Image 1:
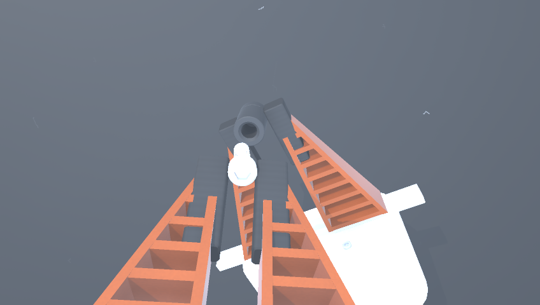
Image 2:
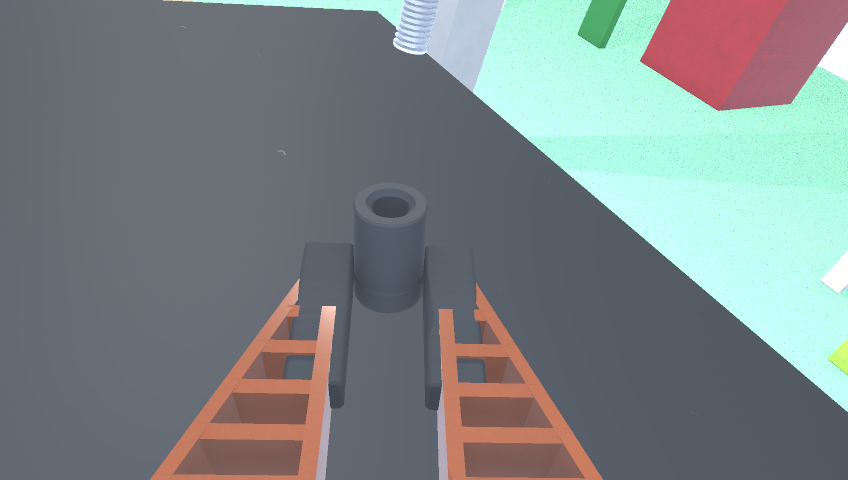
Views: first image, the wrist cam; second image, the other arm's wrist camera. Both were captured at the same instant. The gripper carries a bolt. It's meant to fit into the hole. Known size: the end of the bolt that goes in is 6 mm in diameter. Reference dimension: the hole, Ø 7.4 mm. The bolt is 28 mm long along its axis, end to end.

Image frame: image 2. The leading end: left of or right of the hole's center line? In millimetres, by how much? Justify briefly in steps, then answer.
Leading end at (409, 48), hole at (390, 202)
Gap along the axis ≈ 29.5 mm
Pushed straight in, it lands at (403, 192)
Its miss has a component of 11.9 px right
Scale that way ≈ 5.11 px/mm
Offset = 11.9 / 5.11 = 2.3 mm
=> 2.3 mm right
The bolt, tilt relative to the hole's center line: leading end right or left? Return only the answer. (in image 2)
left
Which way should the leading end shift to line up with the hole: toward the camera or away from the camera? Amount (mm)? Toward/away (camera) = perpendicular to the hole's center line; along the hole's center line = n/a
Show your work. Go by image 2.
Image 2: leading end at (409, 48), hole at (390, 202)
Image 1: leading end at (241, 149), hole at (248, 131)
Let g be the gap along the axis, d the offset away from image 2's camera, and s the offset to the right in image 2
s ≈ 2.3 mm
In image 2 it looks 25.9 mm out along the axis: 0.81 g + 0.58 d - 0.01 s = 25.9
In image 1 it looks 7.5 mm out along the axis: 0.38 g - 0.69 d - 0.62 s = 7.5
Solving: g = 29.6 mm, d = 3.4 mm
=> 3.4 mm toward
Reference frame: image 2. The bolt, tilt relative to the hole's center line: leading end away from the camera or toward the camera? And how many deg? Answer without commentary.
5° toward
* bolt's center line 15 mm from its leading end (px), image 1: (242, 161)
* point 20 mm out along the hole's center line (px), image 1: (243, 149)
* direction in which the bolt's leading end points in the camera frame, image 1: [-0.08, -0.27, 0.96]
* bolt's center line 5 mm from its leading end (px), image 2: (416, 18)
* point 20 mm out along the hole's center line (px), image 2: (393, 108)
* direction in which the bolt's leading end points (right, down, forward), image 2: [-0.25, 0.80, 0.55]
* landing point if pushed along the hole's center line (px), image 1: (250, 123)
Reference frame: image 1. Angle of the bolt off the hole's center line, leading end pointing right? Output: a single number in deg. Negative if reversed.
-5
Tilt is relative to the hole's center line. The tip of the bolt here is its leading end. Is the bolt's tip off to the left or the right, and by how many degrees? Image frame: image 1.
The left, 5°
